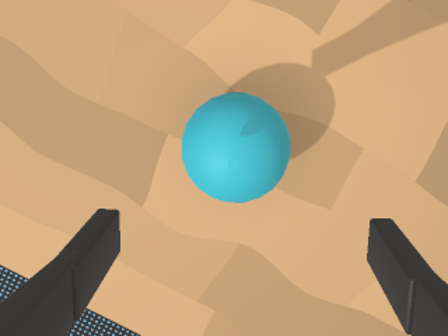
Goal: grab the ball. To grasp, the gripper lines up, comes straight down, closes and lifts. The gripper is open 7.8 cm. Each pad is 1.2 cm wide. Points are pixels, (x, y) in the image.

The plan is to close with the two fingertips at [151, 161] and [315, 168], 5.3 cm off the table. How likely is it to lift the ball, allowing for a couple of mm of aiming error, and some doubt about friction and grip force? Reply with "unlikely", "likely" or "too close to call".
unlikely
